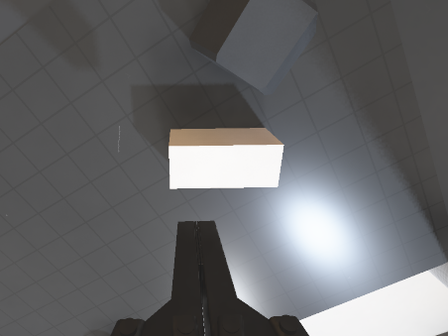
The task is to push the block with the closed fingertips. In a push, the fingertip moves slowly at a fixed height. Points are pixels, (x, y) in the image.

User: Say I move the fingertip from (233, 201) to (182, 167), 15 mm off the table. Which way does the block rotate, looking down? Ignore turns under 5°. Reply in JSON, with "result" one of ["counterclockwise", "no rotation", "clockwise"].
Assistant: {"result": "clockwise"}
